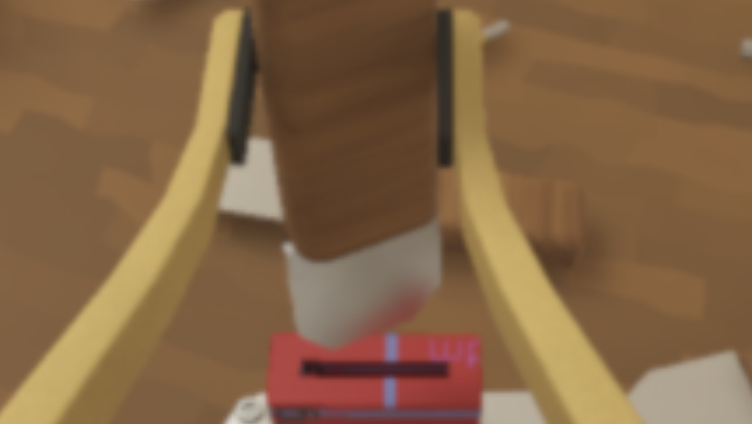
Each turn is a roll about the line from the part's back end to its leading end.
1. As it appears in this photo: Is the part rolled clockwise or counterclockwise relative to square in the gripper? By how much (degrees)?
25 degrees counterclockwise
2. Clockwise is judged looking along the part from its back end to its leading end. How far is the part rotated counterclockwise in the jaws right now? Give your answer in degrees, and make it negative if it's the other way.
+25
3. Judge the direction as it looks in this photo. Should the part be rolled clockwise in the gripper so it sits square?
Yes
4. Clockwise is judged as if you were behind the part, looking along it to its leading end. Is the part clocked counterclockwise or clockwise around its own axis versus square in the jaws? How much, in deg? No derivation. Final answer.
25 degrees counterclockwise
